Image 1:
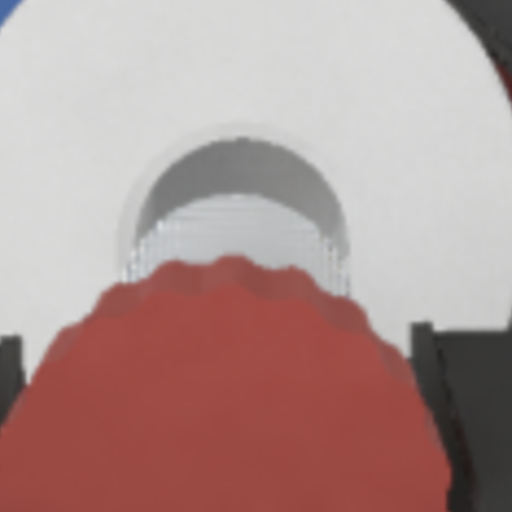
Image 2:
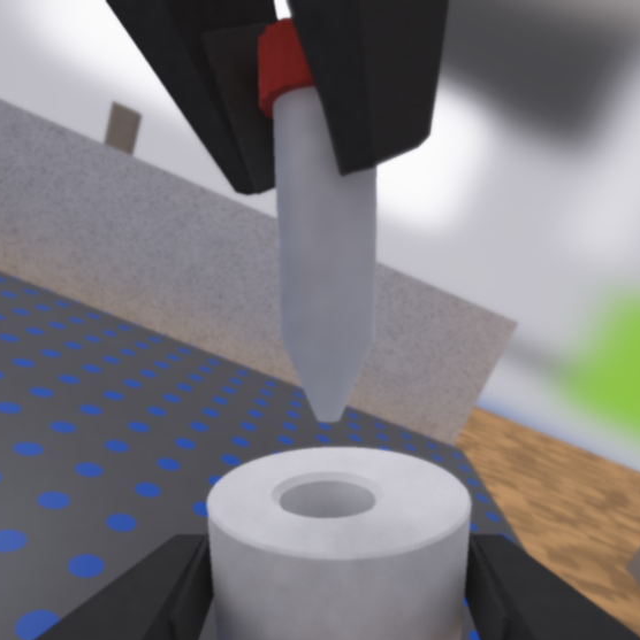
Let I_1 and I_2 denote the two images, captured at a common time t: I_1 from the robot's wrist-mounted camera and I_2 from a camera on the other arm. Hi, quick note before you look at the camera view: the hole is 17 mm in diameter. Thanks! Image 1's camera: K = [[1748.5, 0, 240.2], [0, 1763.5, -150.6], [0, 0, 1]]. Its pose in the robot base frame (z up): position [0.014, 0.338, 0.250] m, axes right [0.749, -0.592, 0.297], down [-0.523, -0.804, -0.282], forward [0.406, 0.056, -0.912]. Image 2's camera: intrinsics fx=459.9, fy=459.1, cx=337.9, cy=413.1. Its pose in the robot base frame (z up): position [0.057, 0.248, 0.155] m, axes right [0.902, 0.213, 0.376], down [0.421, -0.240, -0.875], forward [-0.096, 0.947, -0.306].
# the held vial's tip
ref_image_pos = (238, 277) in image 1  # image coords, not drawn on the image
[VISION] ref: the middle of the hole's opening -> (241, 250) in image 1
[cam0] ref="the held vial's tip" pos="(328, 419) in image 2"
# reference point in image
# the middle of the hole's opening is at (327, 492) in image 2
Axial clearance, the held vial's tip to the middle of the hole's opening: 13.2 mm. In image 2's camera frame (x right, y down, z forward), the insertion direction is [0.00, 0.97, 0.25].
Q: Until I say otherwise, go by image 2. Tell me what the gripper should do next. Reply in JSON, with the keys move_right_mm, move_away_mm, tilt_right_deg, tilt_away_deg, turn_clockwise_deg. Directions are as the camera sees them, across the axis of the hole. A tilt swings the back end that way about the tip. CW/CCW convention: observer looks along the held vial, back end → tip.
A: {"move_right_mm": -0.2, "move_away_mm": -0.2, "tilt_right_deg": 0, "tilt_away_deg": 0, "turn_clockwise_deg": 0}

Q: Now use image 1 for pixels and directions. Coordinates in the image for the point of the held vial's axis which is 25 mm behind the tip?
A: (231, 360)

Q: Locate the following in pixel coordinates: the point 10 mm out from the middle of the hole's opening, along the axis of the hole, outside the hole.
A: (239, 273)

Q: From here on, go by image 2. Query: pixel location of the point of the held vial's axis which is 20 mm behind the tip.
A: (327, 297)

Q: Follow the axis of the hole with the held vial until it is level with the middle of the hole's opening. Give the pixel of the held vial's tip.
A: (328, 491)

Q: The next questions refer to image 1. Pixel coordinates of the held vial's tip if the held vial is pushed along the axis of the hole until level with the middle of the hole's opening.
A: (241, 246)

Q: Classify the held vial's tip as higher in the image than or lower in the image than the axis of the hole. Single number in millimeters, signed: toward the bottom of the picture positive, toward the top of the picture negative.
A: -0.3

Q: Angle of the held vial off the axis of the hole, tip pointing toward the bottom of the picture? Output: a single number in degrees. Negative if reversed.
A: 0
